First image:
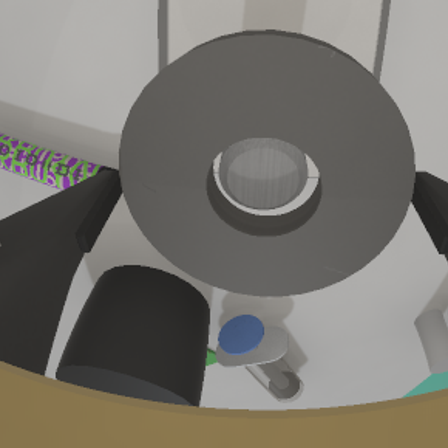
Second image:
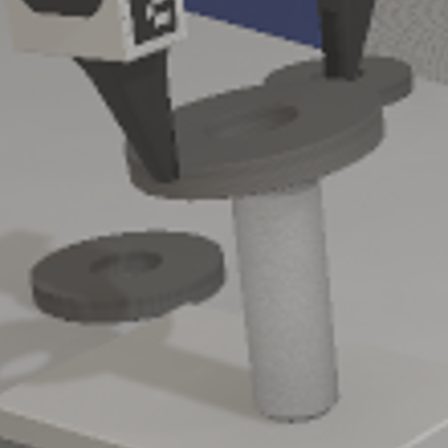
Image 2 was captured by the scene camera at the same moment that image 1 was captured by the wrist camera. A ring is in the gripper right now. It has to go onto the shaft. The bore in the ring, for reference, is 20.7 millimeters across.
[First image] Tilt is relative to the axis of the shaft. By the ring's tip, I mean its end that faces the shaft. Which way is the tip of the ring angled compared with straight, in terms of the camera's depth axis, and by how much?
Away from the camera, 3.8°
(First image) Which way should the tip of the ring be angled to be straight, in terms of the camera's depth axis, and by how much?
Toward the camera, 3.8°
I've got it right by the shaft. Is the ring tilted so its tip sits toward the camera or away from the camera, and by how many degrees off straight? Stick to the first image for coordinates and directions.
Tip away from the camera, 3.8°
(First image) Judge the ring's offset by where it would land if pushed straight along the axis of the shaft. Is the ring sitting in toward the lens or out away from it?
in
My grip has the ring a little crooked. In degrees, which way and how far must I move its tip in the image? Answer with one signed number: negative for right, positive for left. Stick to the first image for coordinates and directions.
3.6°
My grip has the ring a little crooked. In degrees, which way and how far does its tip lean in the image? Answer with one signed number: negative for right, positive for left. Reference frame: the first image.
-3.6°
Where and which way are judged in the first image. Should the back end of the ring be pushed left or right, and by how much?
Right, 3.6°
